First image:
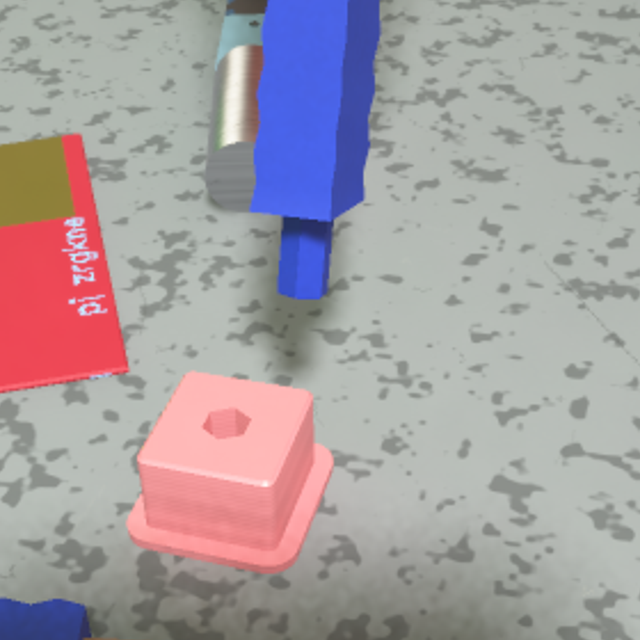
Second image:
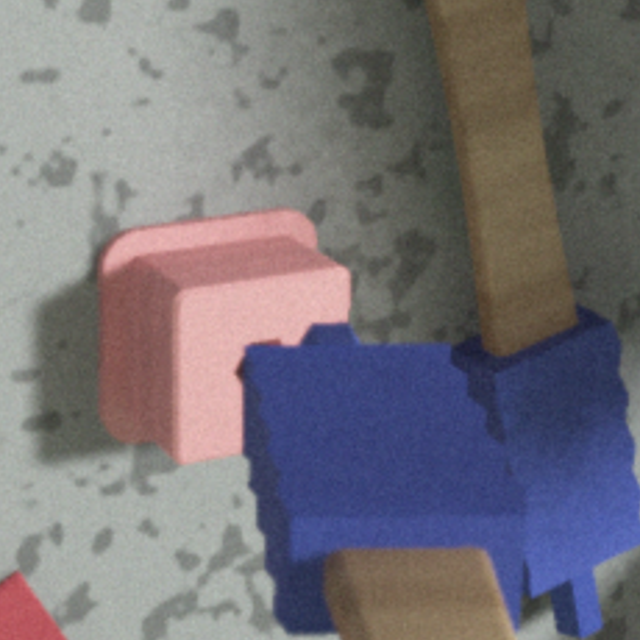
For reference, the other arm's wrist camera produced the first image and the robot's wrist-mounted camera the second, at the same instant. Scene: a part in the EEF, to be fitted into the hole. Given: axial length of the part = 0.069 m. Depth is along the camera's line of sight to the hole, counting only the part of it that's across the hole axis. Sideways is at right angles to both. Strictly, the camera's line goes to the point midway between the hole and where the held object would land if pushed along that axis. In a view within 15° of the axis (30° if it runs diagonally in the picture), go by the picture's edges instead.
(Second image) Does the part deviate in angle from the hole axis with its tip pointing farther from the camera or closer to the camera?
Farther
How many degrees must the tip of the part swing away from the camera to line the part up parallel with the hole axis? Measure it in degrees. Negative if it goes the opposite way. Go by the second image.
-17
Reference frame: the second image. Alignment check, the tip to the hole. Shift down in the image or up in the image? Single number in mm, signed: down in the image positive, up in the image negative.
4
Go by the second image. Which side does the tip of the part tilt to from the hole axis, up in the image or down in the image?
Up
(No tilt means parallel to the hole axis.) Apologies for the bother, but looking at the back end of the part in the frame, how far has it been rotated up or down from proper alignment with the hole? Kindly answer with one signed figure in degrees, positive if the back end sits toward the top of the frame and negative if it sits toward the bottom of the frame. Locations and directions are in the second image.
-14°
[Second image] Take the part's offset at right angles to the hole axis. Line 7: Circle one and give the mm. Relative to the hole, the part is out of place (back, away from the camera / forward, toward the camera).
Forward, toward the camera, 7 mm
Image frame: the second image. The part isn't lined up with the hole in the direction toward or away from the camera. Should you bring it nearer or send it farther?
Farther
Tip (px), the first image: [302, 293]
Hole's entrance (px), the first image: [226, 423]
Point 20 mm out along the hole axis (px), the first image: [213, 259]
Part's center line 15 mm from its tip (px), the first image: [315, 134]
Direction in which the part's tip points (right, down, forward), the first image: [-0.06, 0.95, 0.32]
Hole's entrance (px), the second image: [263, 367]
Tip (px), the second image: [328, 349]
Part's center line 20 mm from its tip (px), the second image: [372, 477]
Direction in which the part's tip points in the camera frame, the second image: [-0.01, -0.33, 0.94]
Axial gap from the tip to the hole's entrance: 15 mm
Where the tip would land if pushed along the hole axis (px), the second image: [229, 281]
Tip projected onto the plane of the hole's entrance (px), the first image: [305, 416]
